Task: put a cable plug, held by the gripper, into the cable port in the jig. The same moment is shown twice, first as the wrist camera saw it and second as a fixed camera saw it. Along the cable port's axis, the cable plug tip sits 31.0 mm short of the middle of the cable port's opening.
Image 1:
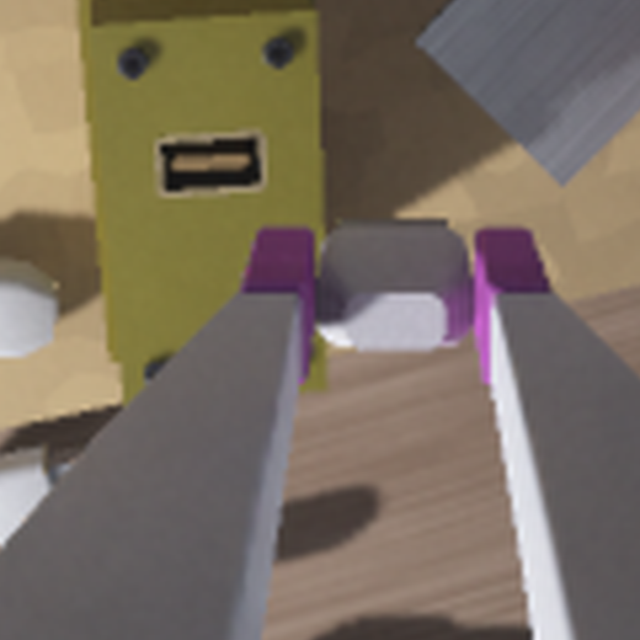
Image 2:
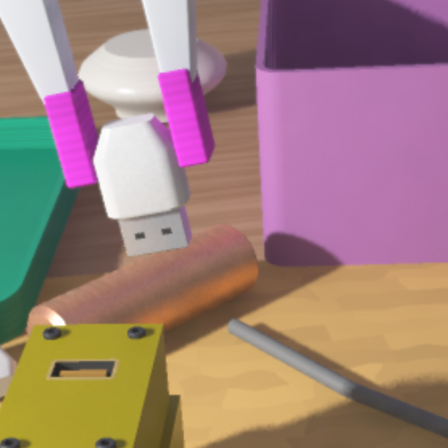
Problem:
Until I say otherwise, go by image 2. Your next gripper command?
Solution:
Swing the cable plug's tail end 9° right and 6° closer to the camera, pivoting on its tip. Move the cable plug 19.5 mm left and 5.8 mm farther from the camera. Then slide it straight in.

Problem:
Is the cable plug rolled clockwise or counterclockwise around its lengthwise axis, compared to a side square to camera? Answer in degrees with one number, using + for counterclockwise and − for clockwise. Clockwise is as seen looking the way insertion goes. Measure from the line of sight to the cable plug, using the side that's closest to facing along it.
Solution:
-14

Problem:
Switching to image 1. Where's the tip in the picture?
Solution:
(393, 244)

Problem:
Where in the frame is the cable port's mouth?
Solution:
(211, 164)

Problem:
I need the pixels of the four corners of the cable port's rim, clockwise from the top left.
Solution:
(160, 143), (258, 136), (261, 184), (163, 192)

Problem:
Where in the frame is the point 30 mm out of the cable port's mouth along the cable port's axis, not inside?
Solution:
(226, 238)

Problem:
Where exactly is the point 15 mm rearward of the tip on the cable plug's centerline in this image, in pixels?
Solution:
(394, 282)

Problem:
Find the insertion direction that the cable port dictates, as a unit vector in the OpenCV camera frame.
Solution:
[-0.08, -0.37, 0.93]

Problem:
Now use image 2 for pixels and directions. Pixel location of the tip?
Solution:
(160, 247)

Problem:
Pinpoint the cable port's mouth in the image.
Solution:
(82, 369)

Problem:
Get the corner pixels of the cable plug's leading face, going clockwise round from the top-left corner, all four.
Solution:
(133, 246), (192, 236), (188, 247), (128, 257)

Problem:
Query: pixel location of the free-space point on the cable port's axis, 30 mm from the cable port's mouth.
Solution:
(68, 248)

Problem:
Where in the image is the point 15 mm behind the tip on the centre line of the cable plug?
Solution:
(143, 180)

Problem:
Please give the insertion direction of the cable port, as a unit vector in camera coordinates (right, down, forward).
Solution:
[0.06, 0.87, 0.49]

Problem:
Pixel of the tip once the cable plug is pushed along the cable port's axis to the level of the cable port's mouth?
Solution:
(171, 373)

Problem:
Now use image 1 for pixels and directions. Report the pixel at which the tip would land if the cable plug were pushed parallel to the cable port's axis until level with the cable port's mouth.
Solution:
(354, 167)

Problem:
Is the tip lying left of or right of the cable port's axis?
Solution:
right

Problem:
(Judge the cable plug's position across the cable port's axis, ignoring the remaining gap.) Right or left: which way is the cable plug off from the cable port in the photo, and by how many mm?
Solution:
Right, 18.8 mm

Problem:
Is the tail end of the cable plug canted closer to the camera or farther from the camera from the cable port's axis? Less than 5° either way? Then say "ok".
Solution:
closer

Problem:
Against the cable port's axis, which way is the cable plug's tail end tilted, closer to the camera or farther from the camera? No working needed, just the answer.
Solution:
closer
